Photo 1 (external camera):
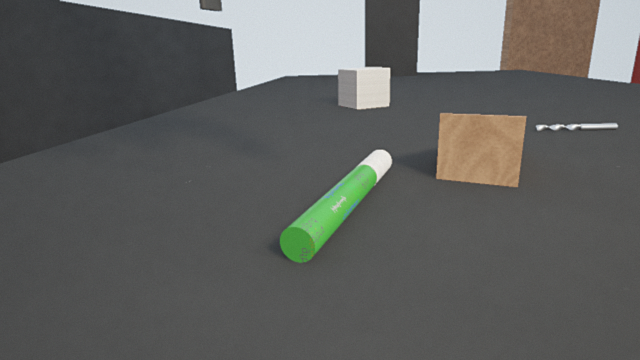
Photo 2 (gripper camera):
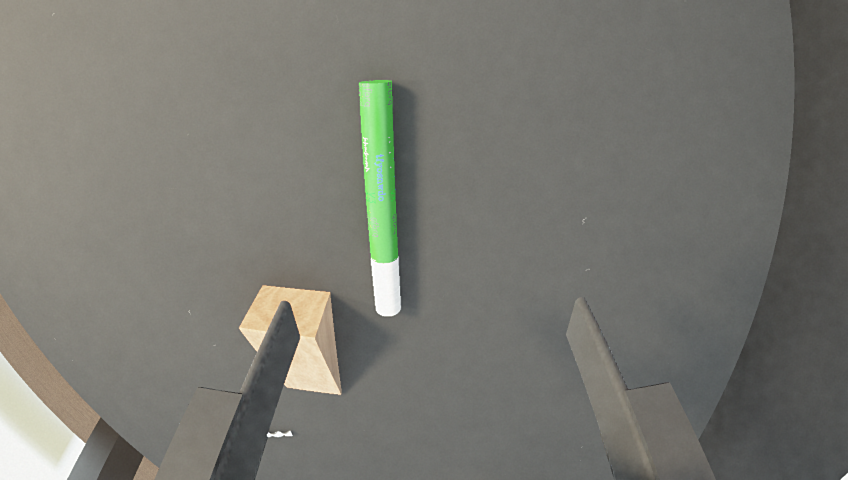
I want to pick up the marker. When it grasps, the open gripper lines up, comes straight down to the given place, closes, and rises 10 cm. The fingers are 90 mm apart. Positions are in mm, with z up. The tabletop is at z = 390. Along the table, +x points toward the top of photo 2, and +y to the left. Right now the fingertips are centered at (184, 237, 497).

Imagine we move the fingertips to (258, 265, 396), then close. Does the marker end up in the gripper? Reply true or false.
false

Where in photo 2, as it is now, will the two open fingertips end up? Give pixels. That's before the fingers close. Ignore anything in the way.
(286, 65) and (466, 54)
